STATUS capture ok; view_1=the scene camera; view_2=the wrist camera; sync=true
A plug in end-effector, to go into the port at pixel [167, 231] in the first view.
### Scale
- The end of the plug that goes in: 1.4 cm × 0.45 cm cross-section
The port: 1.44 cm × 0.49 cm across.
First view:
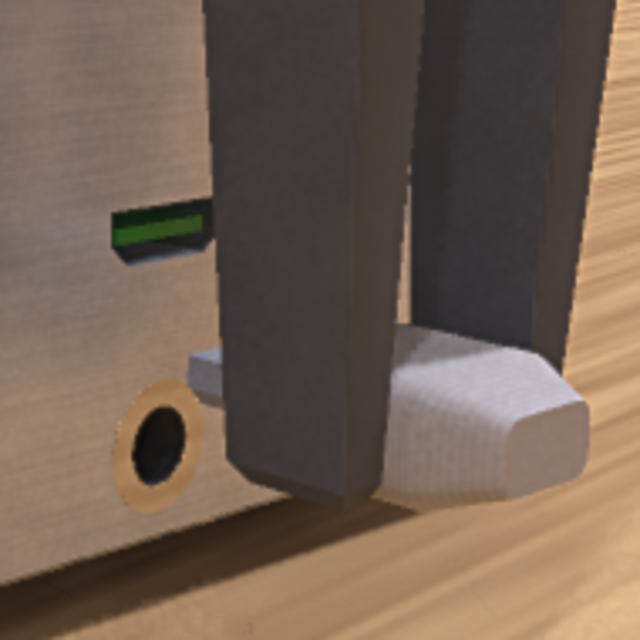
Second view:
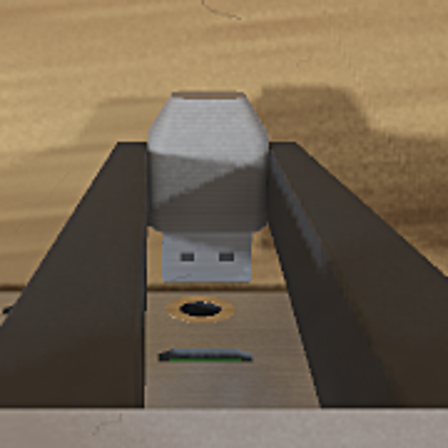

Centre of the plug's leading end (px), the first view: [240, 367]
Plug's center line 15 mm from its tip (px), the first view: [387, 406]
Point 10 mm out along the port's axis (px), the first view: [258, 251]
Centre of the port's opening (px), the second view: [205, 355]
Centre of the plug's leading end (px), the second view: [206, 277]
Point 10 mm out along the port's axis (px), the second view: [206, 294]
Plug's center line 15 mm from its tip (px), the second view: [207, 187]
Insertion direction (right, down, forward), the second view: [0.00, 0.97, 0.26]
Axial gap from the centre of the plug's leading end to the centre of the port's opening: 9.0 mm
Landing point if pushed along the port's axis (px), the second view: [205, 329]
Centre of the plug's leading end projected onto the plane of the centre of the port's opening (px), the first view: [159, 346]
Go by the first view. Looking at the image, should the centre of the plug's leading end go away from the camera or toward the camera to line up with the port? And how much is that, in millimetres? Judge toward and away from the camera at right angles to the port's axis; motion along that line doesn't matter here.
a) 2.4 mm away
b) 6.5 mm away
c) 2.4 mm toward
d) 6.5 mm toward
c
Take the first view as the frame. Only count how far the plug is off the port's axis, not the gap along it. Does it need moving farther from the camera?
No.
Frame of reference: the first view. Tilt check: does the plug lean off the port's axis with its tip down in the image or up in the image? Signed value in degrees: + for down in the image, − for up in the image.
0
